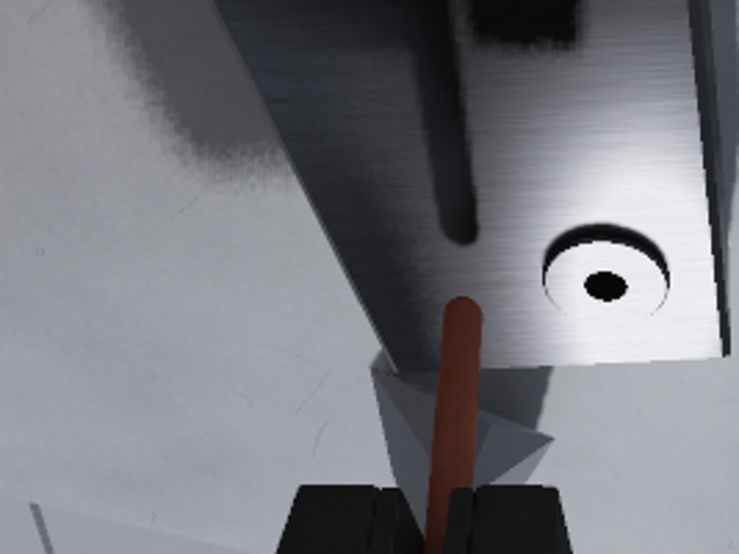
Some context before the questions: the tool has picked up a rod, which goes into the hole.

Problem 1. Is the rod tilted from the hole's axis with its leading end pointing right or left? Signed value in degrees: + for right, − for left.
-2
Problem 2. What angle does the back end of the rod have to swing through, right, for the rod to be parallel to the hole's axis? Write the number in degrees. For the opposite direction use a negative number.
-2
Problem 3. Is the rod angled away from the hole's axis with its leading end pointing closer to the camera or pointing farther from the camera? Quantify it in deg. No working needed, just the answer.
farther, 1 degree
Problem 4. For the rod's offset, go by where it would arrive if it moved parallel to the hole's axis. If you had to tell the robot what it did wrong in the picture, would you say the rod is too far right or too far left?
I'd say it's too far left.
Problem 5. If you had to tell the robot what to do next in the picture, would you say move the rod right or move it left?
I'd say move it right.
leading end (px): (464, 301)
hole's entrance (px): (605, 286)
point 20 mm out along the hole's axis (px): (599, 422)
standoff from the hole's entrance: 3.1 mm
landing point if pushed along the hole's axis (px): (466, 281)
